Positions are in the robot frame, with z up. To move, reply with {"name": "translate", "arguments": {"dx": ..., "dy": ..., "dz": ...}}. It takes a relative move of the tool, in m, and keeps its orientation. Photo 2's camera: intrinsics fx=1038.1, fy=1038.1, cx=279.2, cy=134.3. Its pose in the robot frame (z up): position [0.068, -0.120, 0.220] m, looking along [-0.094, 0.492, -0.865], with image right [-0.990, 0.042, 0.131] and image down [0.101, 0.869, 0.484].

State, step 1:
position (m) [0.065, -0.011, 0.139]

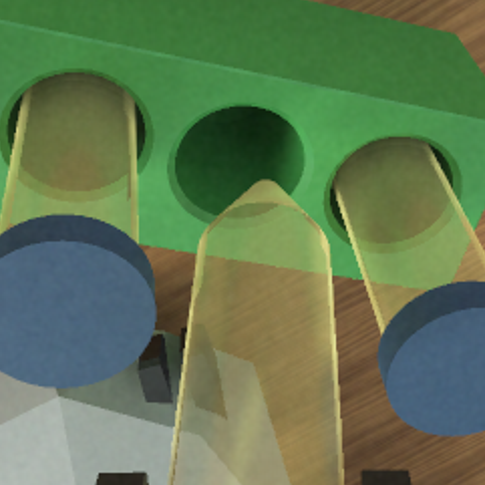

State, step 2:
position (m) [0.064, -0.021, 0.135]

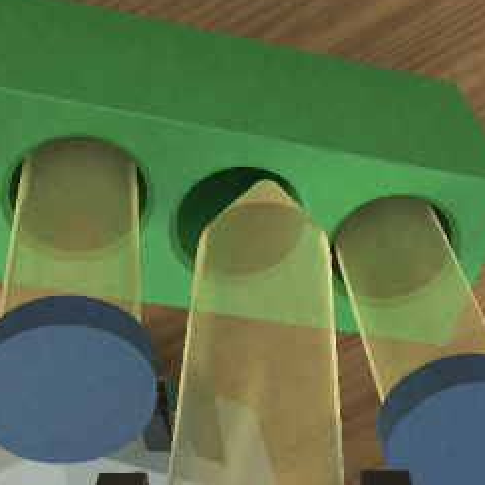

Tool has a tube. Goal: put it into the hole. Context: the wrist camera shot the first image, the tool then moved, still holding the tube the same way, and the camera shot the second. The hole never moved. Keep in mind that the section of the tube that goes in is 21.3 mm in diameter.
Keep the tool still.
{"name": "translate", "arguments": {"dx": 0.000, "dy": 0.000, "dz": 0.000}}
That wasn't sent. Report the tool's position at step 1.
[0.065, -0.011, 0.139]
